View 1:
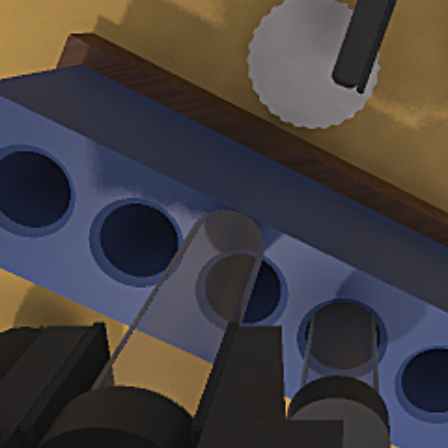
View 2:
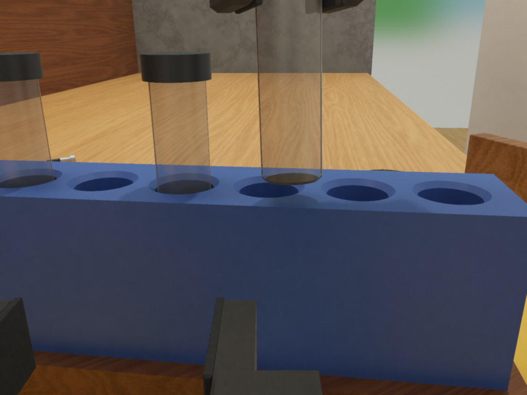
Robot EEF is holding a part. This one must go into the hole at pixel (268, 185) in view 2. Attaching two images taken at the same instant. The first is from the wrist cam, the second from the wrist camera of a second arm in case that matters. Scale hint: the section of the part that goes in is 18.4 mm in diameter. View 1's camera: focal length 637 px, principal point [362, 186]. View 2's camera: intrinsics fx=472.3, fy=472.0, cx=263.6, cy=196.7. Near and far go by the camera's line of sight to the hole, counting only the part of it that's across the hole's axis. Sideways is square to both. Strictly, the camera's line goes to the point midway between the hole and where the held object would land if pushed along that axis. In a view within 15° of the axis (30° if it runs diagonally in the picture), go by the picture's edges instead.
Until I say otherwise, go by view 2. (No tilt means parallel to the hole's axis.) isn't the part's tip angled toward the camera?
yes
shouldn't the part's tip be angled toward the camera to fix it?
no
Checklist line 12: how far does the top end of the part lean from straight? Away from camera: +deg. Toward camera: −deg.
4.2°
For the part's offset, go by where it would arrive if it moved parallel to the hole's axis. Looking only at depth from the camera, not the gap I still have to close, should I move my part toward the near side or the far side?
Toward the far side.
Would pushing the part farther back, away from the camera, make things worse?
No
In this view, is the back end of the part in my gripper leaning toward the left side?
Yes
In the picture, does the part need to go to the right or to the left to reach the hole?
It needs to go to the left.
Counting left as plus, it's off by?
-7 mm
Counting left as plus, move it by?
7 mm
